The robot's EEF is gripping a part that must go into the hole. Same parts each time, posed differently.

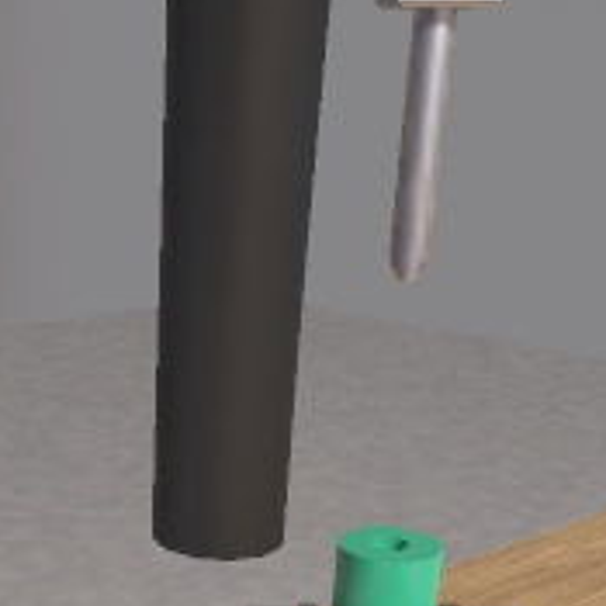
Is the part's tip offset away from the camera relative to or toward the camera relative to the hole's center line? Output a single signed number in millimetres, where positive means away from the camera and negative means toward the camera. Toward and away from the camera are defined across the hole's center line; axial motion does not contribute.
3.6

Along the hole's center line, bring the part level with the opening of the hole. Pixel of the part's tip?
(378, 531)

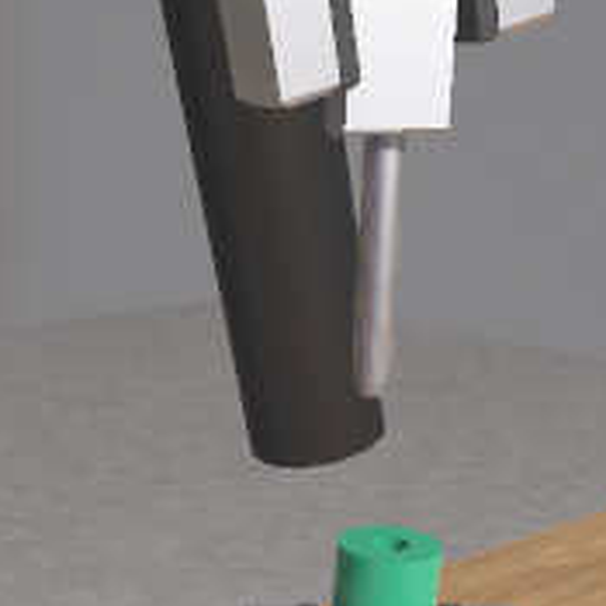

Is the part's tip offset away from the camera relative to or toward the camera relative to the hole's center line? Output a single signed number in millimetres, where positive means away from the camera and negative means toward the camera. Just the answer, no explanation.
-1.8

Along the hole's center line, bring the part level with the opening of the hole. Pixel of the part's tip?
(355, 545)

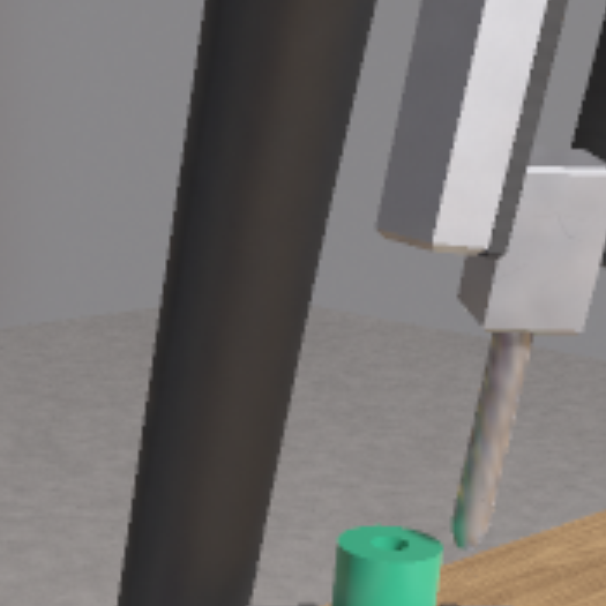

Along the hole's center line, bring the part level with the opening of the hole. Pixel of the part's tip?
(465, 547)

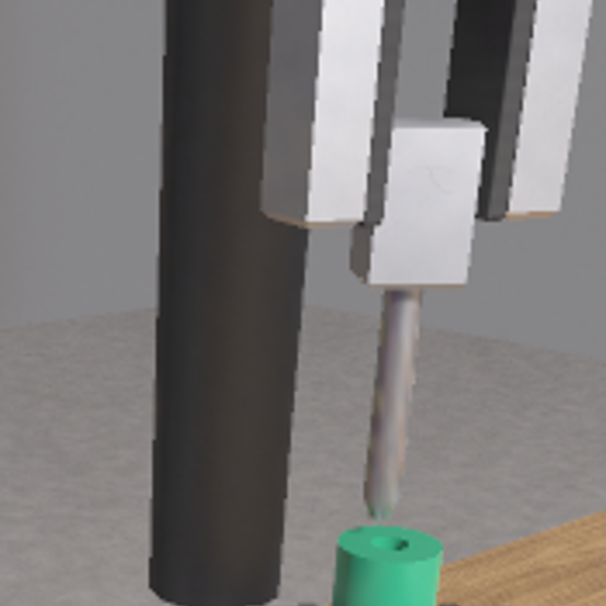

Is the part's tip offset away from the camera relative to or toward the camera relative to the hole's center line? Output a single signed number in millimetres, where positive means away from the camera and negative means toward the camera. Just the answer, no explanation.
0.6

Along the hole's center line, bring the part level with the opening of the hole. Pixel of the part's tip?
(376, 540)

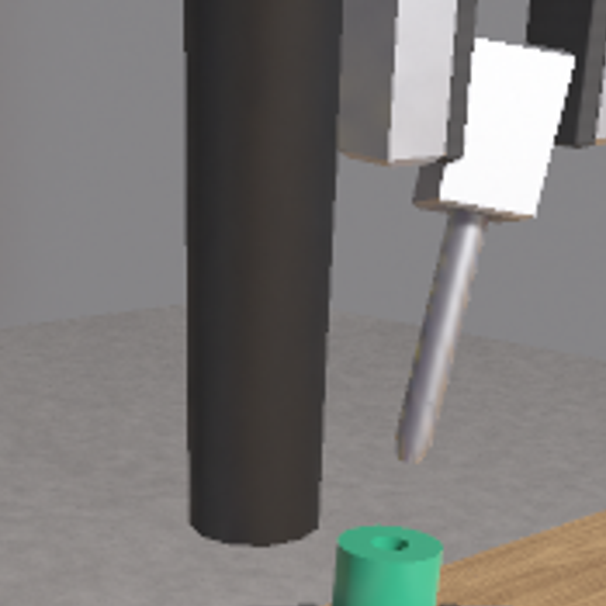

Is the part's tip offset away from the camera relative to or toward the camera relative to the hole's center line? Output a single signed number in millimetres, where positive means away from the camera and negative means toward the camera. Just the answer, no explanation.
-1.7

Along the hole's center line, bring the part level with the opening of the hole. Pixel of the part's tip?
(398, 549)

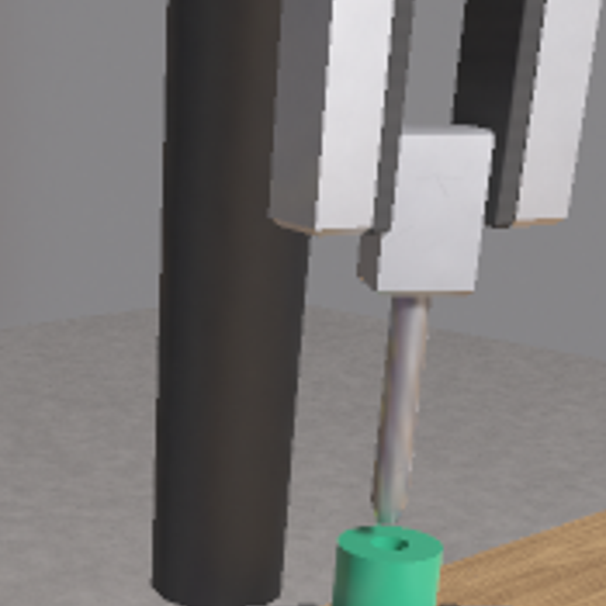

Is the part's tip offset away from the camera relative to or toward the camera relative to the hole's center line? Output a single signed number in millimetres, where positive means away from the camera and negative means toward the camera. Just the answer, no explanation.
0.9

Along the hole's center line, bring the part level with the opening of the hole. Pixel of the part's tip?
(384, 540)

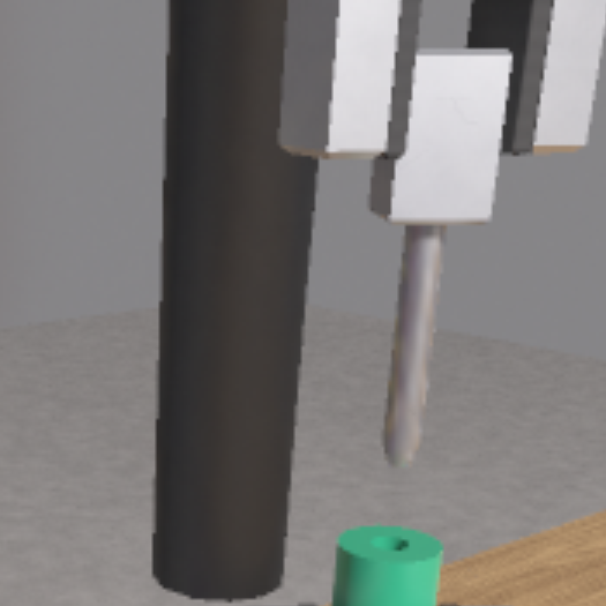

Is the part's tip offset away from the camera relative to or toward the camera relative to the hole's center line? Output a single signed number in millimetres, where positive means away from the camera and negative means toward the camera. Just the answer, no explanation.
0.0

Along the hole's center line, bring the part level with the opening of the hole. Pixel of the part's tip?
(389, 543)

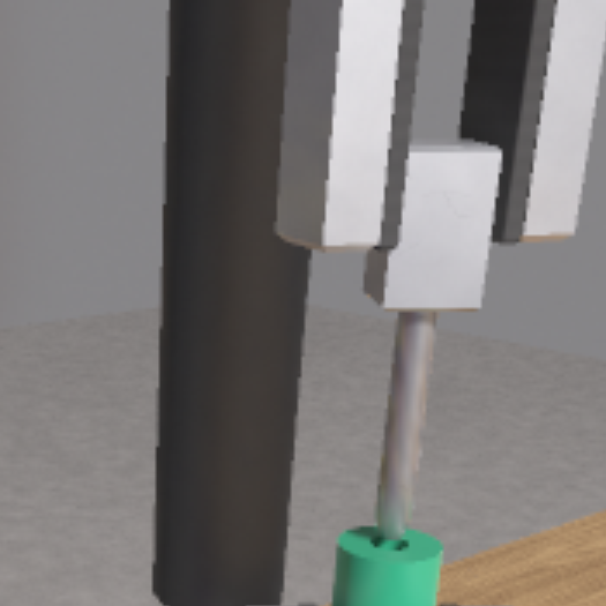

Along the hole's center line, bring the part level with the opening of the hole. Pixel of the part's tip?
(390, 543)
